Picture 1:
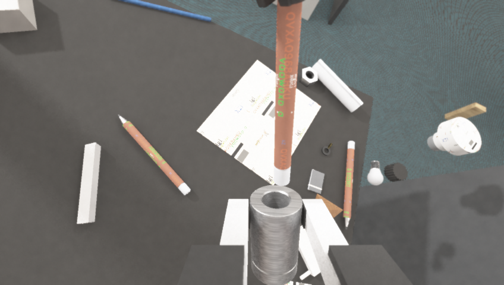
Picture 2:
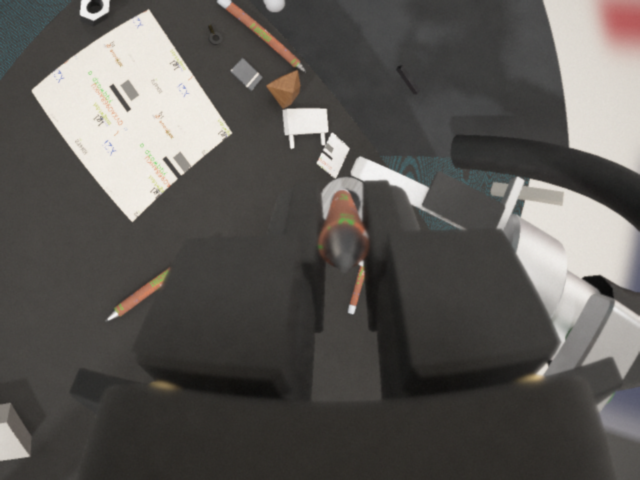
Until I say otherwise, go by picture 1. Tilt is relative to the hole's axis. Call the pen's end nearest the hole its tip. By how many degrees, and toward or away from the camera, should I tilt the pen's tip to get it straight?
11 degrees, toward the camera.
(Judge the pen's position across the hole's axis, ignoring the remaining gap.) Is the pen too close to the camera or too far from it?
Too far
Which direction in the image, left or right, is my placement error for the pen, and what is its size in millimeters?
Right, 3.0 mm
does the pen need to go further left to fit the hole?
yes
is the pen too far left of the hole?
no
